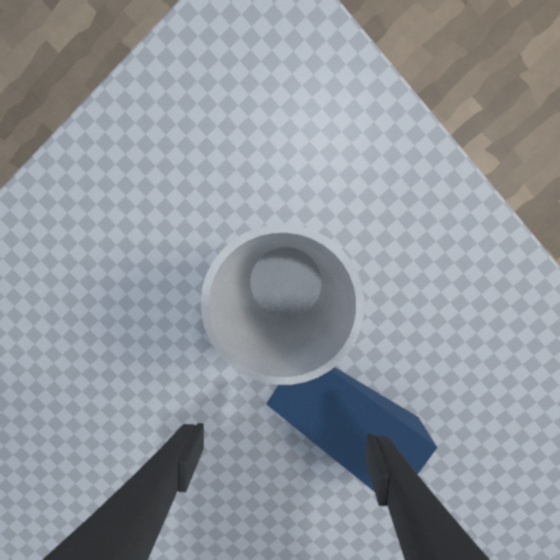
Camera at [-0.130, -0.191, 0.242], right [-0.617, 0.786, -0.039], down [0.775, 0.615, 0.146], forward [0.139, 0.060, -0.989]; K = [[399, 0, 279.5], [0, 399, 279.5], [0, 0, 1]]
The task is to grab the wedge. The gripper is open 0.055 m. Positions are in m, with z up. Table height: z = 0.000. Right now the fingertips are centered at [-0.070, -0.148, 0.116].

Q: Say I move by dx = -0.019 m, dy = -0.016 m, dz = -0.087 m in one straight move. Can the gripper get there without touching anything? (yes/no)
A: no
